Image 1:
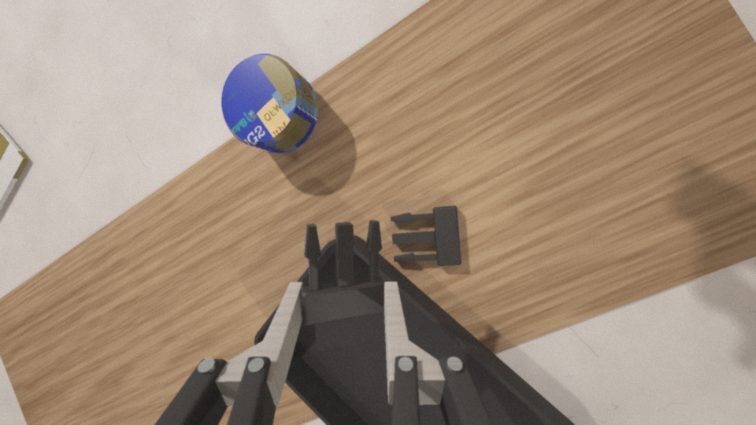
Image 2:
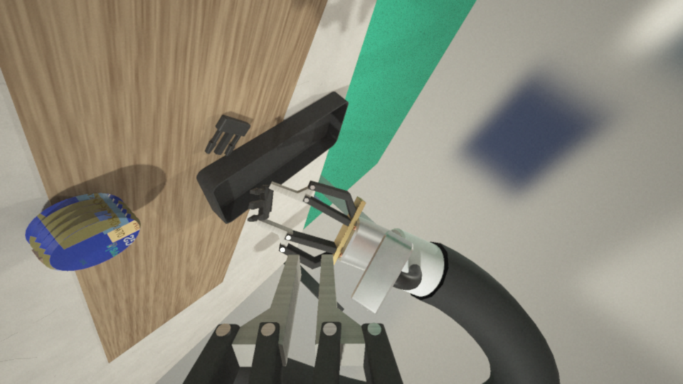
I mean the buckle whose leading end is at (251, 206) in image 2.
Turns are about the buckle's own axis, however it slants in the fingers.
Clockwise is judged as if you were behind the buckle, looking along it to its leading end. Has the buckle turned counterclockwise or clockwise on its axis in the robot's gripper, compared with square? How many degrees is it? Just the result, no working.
Clockwise, 19°
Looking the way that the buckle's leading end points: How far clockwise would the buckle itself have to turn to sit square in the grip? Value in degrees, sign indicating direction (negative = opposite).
-19
